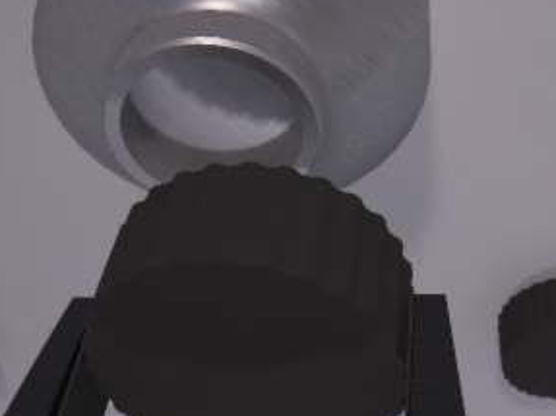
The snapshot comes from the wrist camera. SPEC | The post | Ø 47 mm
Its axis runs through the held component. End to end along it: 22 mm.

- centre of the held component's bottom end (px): (262, 281)
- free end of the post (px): (210, 133)
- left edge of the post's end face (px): (104, 116)
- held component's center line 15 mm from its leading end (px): (248, 346)
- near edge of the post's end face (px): (224, 46)
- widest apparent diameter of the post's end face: 215 px
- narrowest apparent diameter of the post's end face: 162 px
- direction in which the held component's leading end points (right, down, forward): [0.00, -0.76, 0.65]
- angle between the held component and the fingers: 0°
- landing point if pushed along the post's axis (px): (280, 149)

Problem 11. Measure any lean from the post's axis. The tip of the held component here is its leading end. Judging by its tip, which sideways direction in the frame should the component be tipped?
Left

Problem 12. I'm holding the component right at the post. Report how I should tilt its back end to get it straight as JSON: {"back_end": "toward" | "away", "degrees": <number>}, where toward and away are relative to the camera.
{"back_end": "away", "degrees": 4}

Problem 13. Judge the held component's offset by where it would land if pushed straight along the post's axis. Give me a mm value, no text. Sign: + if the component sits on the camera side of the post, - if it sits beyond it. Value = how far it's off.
-1.0

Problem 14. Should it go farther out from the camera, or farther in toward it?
Farther in toward the camera, 1.0 mm.
